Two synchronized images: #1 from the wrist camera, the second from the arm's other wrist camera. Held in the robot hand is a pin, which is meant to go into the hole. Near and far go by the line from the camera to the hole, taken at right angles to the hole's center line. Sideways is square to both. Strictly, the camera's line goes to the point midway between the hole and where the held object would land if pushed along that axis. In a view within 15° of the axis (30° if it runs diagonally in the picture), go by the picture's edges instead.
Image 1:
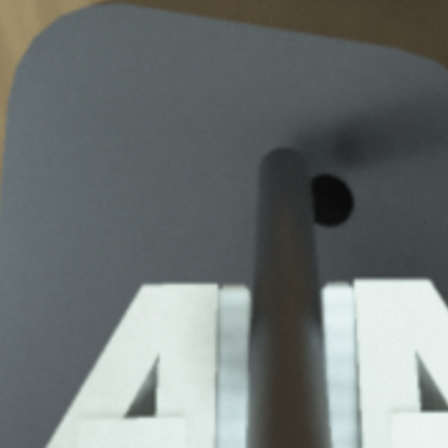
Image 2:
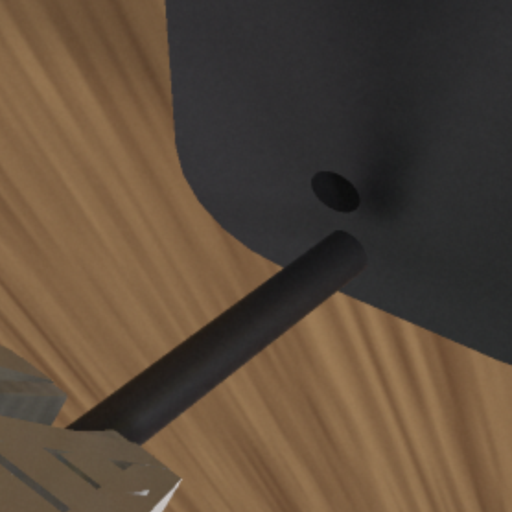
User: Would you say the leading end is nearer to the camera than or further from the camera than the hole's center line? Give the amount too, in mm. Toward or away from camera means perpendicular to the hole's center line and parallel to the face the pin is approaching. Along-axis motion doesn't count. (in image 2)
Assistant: 2.0 mm further

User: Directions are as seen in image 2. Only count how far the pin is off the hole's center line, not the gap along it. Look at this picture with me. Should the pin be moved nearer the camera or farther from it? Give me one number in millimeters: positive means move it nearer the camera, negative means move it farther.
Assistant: +2.0 mm

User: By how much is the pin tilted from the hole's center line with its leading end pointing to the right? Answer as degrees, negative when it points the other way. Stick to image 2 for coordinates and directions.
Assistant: 18

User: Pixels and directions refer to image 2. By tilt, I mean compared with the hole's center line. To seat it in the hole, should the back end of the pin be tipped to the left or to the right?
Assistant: right
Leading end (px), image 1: (283, 171)
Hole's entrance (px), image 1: (327, 200)
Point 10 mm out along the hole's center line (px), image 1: (293, 232)
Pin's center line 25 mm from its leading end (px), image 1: (285, 268)
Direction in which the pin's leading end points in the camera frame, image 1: [-0.01, -0.09, 1.00]
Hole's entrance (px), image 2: (335, 192)
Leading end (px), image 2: (351, 249)
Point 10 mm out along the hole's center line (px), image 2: (290, 262)
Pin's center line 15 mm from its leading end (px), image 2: (236, 336)
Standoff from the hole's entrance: 3.4 mm
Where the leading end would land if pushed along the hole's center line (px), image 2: (364, 226)
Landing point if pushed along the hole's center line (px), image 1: (295, 162)

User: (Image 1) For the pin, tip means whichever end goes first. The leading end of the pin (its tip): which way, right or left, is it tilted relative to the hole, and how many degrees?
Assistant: Left, 18°
